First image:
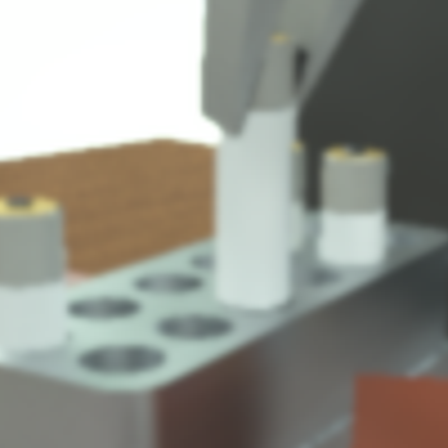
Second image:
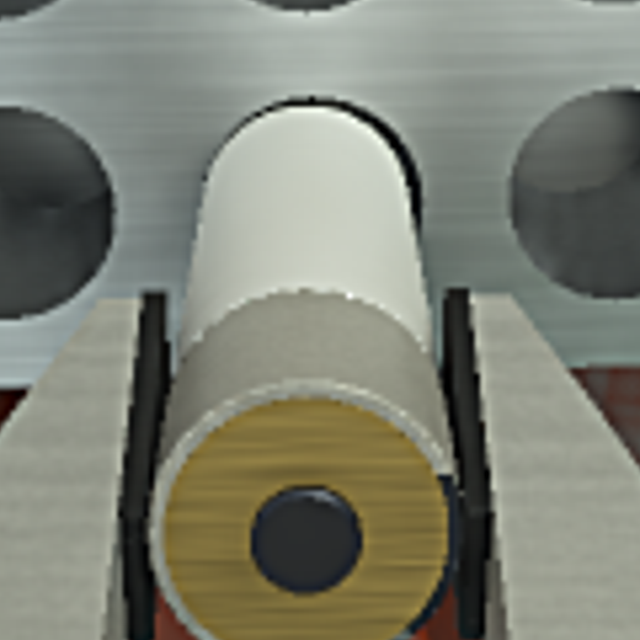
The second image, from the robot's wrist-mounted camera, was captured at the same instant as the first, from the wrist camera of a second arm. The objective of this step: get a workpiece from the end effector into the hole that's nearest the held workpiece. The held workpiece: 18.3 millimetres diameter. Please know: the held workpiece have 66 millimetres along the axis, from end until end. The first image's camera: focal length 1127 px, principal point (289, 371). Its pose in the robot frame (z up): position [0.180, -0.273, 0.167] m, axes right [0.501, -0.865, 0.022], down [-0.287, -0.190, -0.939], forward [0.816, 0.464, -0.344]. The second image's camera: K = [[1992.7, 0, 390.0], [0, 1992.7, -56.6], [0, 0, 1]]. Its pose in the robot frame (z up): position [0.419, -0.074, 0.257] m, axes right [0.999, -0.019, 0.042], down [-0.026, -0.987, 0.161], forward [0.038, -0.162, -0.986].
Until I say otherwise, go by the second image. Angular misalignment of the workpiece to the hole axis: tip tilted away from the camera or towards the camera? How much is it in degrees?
0°
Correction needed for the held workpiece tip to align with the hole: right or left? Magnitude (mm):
Right, 0.6 mm
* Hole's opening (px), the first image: (254, 299)
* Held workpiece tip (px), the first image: (252, 299)
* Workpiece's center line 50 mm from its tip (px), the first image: (255, 101)
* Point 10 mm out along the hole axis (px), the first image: (255, 262)
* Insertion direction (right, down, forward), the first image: [-0.02, 0.94, 0.34]
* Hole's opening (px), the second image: (312, 204)
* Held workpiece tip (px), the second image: (306, 203)
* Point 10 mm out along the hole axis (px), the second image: (313, 238)
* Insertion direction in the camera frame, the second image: [-0.04, -0.16, 0.99]
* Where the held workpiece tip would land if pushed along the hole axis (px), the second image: (306, 203)
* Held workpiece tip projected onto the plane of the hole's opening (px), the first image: (252, 300)
